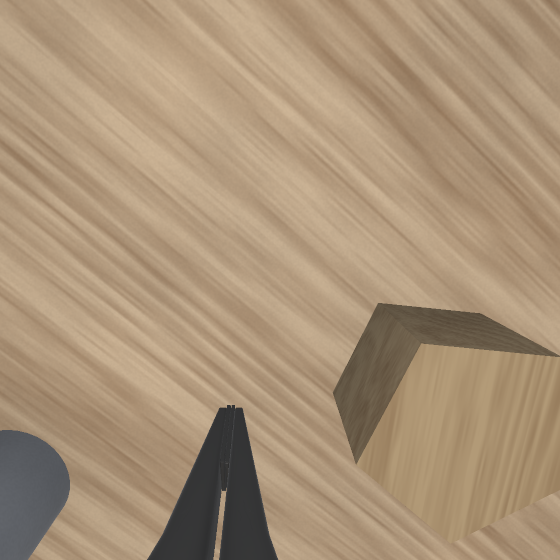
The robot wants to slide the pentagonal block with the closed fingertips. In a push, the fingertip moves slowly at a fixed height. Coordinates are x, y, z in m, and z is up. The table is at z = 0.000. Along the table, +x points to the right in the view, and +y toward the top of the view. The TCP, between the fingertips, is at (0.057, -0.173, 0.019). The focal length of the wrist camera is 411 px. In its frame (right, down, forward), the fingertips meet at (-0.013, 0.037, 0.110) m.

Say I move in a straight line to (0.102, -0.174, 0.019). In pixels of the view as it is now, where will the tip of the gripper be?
(401, 421)

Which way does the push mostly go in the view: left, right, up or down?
right

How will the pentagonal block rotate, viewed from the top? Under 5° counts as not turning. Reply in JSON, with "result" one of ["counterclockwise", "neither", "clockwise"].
{"result": "counterclockwise"}

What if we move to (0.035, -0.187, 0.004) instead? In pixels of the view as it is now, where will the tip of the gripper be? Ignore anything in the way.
(167, 436)

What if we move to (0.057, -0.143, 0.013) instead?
(231, 306)
